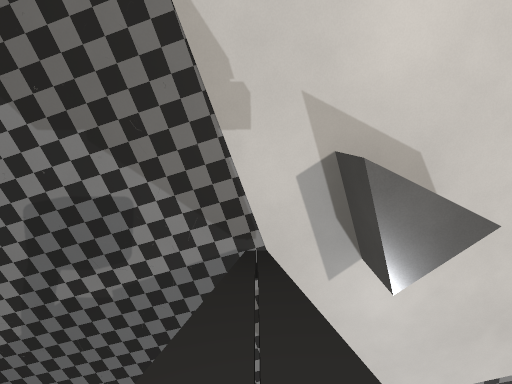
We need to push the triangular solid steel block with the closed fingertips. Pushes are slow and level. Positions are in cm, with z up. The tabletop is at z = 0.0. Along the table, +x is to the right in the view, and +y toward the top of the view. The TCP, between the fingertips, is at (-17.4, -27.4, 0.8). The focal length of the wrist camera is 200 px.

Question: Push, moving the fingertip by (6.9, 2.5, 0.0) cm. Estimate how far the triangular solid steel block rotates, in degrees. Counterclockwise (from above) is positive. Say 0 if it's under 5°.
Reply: 0

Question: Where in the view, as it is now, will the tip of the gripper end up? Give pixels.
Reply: (376, 216)

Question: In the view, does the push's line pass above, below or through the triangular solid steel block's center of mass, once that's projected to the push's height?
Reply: Through it
